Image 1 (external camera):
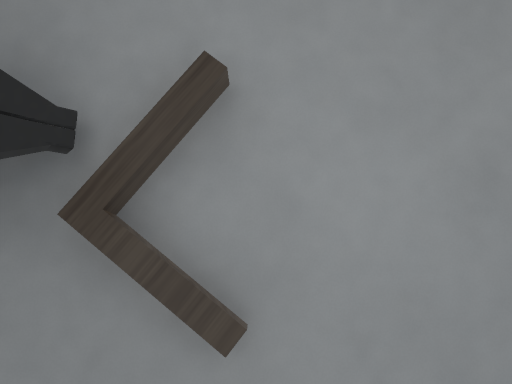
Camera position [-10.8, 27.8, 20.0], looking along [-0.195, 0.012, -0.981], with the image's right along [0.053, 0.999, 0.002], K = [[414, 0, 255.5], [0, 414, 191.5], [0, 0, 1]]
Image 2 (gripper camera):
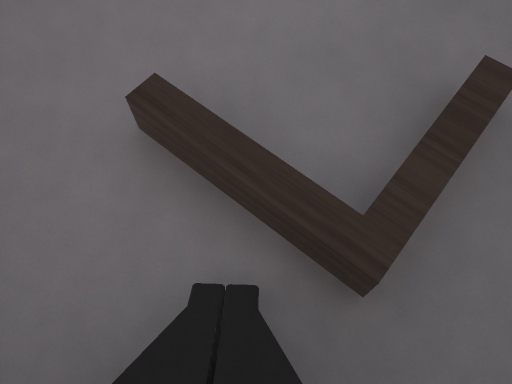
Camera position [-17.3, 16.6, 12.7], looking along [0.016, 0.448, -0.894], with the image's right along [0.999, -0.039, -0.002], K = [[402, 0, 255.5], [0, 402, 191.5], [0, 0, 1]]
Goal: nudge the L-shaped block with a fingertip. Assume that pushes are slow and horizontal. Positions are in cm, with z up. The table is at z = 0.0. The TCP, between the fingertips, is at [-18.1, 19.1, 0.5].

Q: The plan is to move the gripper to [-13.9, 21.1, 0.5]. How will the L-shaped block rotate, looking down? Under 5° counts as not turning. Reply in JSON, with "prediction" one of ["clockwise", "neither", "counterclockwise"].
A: {"prediction": "counterclockwise"}

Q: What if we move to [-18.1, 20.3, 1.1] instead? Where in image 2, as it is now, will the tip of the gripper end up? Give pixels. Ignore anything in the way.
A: [224, 256]

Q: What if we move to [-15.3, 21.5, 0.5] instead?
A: [312, 222]

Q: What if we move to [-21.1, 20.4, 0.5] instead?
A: [129, 262]

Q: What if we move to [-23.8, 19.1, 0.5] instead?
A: [35, 308]
